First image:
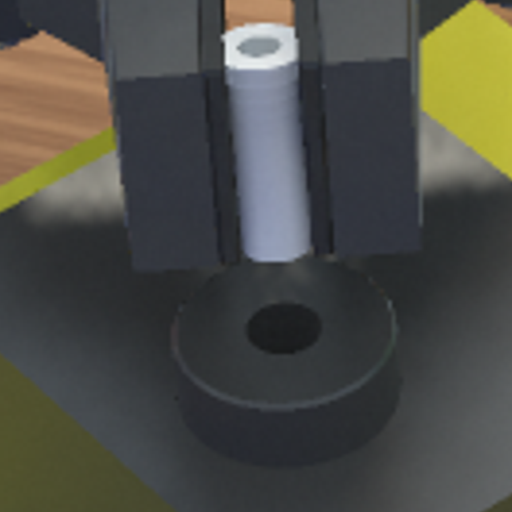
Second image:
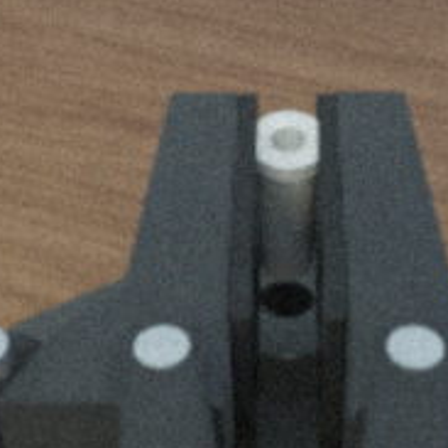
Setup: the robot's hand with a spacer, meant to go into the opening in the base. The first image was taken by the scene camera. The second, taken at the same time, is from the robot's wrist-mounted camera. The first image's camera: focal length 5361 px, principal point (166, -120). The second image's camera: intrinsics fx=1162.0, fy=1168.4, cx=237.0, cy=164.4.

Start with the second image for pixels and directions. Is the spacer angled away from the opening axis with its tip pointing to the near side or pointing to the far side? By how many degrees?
11.6° to the far side

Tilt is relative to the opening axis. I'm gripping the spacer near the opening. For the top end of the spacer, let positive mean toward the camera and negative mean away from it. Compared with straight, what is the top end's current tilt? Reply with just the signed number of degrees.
11.6

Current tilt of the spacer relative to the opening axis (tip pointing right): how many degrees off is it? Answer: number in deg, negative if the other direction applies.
-0.5

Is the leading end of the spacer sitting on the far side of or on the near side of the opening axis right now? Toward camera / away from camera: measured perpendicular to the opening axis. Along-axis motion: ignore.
Near side

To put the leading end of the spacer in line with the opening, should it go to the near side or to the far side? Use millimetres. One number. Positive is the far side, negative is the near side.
2
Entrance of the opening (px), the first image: (284, 328)
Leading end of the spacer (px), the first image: (277, 244)
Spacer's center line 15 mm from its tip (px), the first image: (264, 103)
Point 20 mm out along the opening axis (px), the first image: (270, 167)
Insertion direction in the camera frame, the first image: [0.07, 0.78, 0.62]
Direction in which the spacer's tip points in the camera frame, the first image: [0.09, 0.89, 0.45]
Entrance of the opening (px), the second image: (286, 299)
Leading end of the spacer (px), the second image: (286, 261)
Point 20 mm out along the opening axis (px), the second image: (286, 170)
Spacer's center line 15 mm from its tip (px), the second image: (287, 176)
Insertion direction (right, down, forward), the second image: [0.03, 0.82, 0.57]
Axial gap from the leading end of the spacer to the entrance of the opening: 8 mm
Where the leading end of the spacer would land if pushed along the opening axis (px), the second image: (287, 312)
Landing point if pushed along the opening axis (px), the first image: (282, 310)
